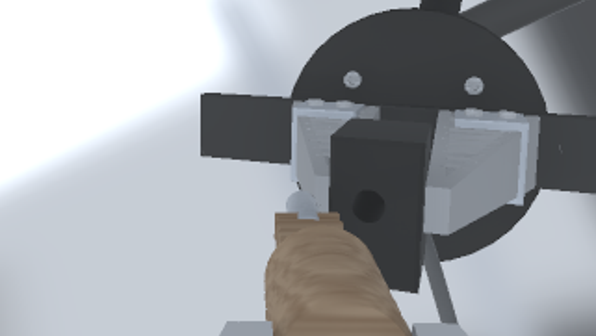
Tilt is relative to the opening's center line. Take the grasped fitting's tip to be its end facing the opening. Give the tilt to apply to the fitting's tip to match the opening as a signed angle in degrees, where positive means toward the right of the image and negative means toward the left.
+19°
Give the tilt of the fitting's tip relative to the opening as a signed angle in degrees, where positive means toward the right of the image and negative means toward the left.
-19°
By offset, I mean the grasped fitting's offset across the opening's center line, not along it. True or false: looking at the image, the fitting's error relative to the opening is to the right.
False
